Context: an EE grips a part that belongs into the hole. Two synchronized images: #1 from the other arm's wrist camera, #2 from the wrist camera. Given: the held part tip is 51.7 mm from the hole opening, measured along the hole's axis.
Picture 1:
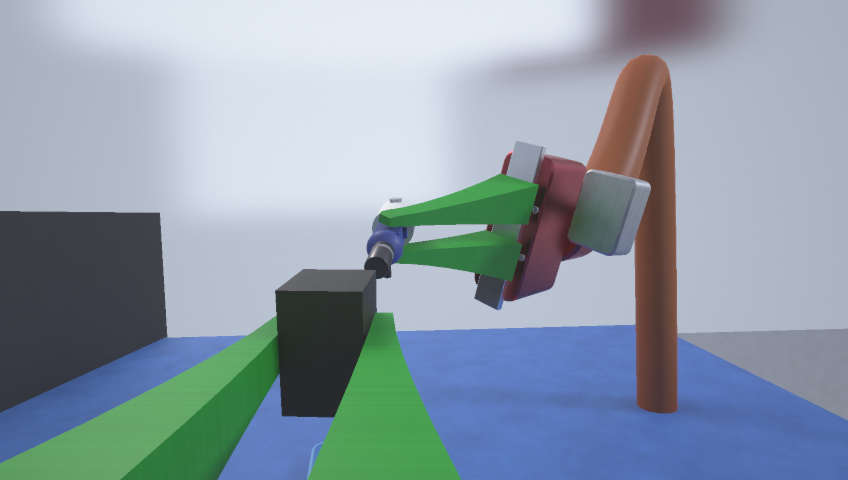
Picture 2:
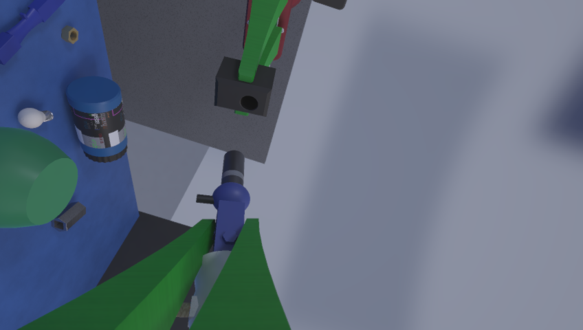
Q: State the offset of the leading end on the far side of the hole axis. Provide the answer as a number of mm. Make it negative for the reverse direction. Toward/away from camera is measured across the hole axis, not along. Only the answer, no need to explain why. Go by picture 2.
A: -4.7
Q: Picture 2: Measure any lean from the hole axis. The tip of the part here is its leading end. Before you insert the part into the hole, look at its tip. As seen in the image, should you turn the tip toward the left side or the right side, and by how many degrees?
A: The right side, 8 degrees
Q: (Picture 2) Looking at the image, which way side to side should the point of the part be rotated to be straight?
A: Right
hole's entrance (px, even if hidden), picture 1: (337, 306)
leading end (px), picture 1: (376, 268)
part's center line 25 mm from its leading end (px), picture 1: (384, 249)
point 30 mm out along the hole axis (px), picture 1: (355, 282)
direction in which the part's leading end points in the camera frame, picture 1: [-0.06, 0.30, -0.95]
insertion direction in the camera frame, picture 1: [-0.05, 0.17, -0.99]
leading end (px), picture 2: (234, 157)
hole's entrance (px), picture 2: (248, 103)
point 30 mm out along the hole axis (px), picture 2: (240, 135)
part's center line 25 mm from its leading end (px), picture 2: (231, 196)
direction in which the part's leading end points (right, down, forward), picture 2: [-0.06, -0.74, 0.67]
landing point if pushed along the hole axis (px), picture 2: (250, 97)
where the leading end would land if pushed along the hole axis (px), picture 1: (352, 305)
